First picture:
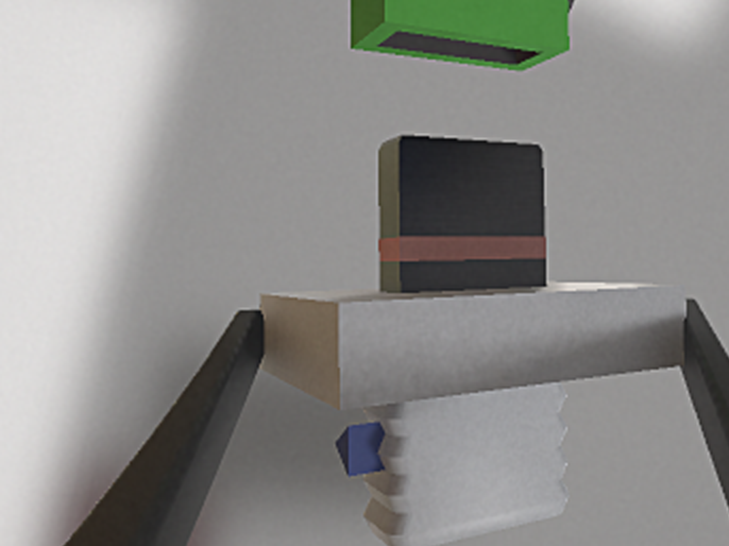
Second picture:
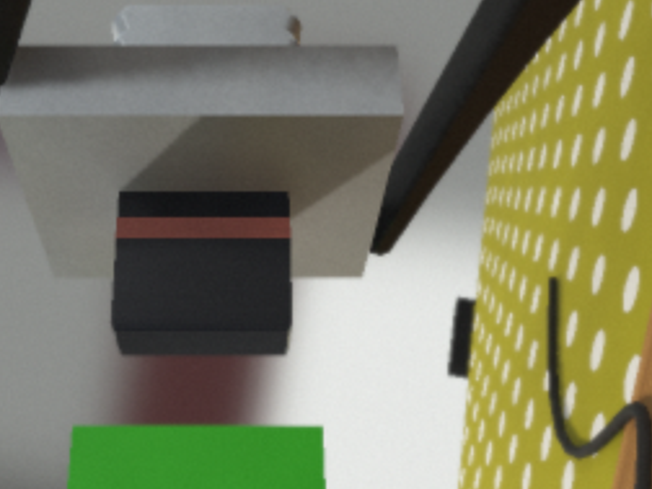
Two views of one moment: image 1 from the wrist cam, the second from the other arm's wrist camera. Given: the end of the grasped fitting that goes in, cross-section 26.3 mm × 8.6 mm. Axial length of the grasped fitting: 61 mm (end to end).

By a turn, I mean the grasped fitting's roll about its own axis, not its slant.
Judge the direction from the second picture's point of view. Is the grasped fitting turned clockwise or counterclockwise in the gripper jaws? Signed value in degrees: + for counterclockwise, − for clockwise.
+30
